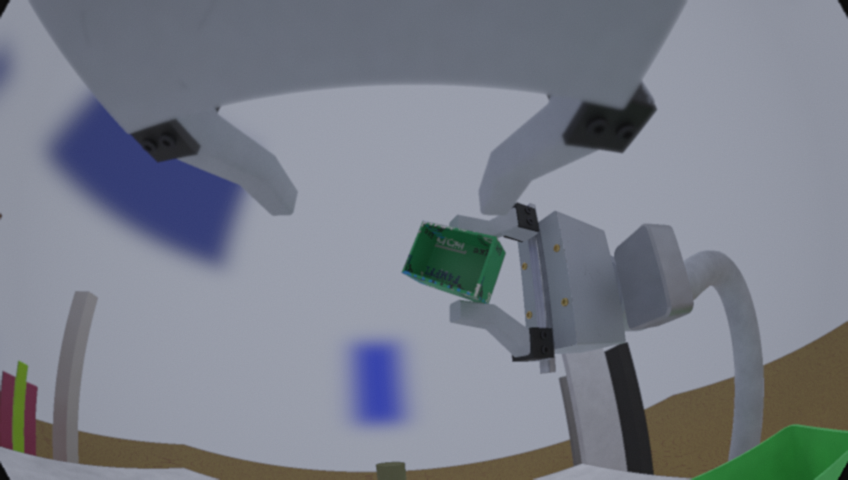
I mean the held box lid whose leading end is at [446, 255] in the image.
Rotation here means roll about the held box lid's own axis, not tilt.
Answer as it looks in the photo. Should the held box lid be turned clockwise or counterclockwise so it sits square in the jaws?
counterclockwise
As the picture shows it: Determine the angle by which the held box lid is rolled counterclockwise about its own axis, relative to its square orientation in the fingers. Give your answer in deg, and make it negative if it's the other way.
-24
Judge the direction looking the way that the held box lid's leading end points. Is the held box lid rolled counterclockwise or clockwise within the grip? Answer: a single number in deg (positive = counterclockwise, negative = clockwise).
24
